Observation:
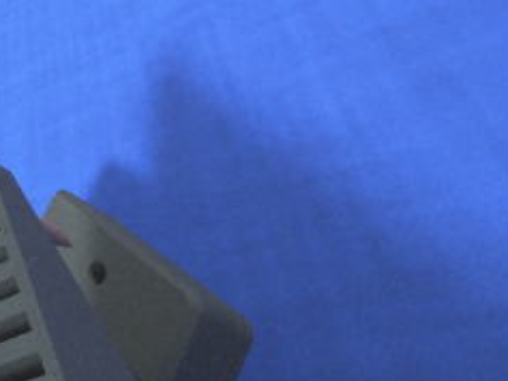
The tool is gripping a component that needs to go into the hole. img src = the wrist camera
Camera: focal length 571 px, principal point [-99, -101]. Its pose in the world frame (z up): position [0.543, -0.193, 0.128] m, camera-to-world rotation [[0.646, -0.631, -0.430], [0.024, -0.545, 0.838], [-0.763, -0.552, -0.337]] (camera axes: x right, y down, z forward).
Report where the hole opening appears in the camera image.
[97, 272]
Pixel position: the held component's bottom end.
[72, 246]
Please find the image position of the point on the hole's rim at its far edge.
[88, 268]
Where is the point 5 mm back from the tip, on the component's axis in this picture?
[55, 236]
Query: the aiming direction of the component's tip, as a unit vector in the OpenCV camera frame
[0.74, 0.58, 0.34]
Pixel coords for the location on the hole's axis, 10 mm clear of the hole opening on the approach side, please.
[63, 255]
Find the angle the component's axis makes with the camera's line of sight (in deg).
41
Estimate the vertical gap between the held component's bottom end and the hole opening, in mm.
9
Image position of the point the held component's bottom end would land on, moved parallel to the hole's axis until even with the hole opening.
[101, 261]
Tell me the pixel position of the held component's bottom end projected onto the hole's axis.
[67, 257]
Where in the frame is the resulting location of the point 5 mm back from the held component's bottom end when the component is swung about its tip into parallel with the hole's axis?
[55, 237]
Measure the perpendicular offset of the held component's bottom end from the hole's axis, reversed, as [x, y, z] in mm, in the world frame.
[-1.6, -1.6, 0.0]
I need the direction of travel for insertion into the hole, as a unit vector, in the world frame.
[0.00, 0.00, -1.00]
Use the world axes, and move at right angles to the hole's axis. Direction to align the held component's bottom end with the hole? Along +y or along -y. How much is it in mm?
2 mm -y
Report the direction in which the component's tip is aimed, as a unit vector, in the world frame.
[-0.04, -0.01, -1.00]
